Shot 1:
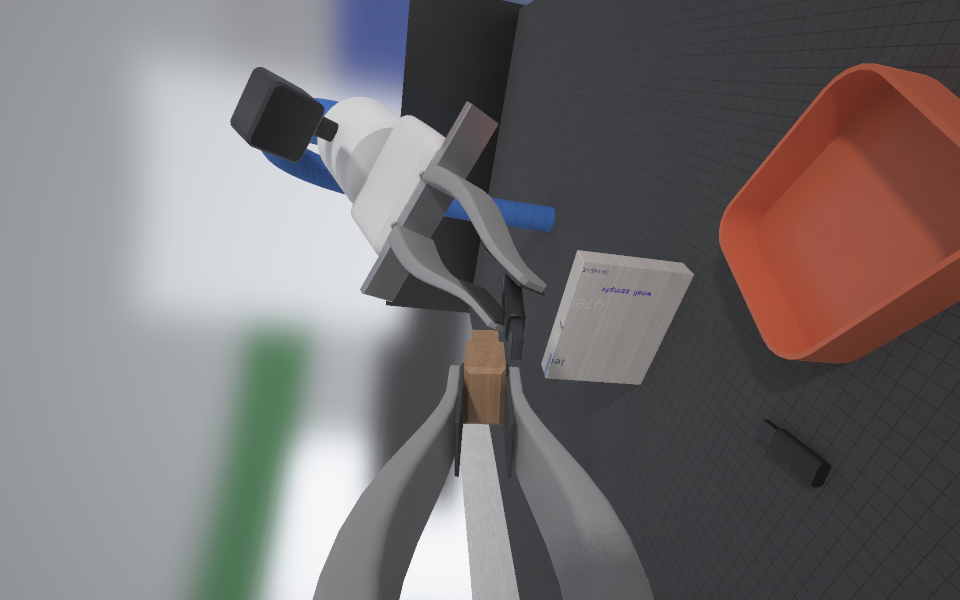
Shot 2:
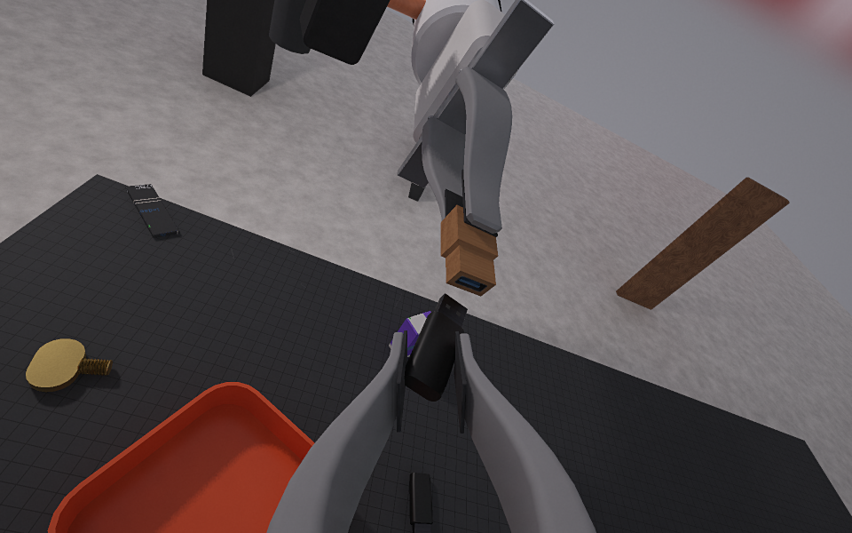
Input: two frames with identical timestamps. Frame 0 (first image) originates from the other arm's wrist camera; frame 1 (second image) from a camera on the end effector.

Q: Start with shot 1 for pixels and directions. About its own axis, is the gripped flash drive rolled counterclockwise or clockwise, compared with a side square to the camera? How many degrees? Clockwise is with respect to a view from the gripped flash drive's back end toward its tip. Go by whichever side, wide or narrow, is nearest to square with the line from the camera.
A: counterclockwise, 9°
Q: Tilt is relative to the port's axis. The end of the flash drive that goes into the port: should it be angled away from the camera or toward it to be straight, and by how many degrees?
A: Toward the camera, 21°
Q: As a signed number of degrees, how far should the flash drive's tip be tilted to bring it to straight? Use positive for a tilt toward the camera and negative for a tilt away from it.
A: +21°
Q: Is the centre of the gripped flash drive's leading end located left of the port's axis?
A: no
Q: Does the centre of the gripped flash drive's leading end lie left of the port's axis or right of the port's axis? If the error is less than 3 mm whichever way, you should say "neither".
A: right
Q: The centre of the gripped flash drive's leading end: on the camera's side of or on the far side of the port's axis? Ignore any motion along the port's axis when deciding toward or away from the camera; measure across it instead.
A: far side
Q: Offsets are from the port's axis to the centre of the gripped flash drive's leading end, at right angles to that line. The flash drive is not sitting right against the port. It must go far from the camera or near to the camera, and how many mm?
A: Near to the camera, by 1.6 mm.
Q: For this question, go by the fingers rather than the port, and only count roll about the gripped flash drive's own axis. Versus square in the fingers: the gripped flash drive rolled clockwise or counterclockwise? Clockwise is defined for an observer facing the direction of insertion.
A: clockwise
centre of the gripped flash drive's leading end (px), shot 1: (516, 349)
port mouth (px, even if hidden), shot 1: (484, 350)
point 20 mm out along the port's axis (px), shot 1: (484, 331)
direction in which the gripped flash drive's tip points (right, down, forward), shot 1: [0.01, 0.63, -0.78]
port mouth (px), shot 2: (471, 284)
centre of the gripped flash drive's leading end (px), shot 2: (453, 303)
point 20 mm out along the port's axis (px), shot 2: (473, 327)
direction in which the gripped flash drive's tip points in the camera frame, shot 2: [0.30, -0.61, 0.73]
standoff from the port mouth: 2.2 mm
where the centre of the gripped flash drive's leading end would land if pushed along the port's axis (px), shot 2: (453, 298)
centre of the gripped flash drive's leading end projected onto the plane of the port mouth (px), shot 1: (516, 352)
